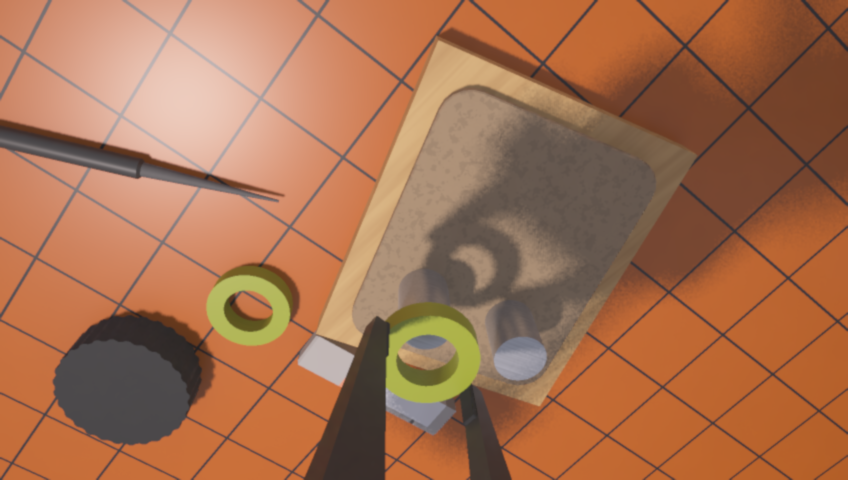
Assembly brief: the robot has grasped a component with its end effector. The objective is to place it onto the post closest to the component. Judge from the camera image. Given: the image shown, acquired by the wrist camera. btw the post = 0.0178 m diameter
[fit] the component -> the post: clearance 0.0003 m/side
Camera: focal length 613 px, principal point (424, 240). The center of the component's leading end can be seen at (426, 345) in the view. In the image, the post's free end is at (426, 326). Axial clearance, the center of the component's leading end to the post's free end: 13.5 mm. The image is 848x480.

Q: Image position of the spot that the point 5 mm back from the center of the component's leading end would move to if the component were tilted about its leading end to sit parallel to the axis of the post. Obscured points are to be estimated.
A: (427, 355)
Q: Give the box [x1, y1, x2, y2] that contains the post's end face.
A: [398, 303, 453, 349]
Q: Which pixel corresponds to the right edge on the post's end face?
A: (453, 324)
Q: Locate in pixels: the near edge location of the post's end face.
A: (424, 303)
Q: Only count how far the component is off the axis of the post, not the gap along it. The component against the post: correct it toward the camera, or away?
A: away
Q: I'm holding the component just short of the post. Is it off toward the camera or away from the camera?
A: It's off toward the camera.
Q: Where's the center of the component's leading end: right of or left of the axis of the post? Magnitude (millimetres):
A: 0.3 mm left
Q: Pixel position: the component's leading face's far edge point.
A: (429, 386)
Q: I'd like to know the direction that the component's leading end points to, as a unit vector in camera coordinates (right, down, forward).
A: [-0.03, -0.42, 0.91]
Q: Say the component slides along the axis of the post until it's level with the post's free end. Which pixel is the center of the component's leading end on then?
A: (424, 321)
